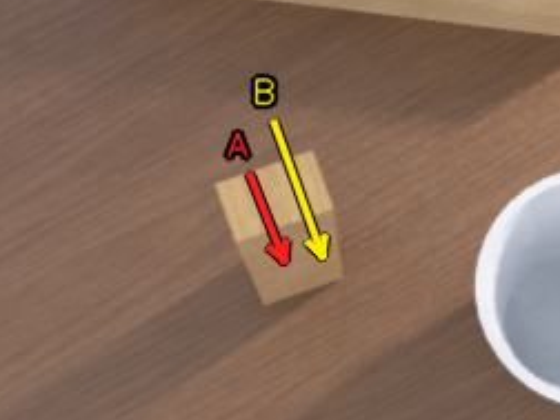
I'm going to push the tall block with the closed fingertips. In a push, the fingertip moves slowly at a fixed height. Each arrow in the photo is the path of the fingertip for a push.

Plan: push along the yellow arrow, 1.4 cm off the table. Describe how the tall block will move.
It slides, and turns clockwise by about 45° (seen from above).
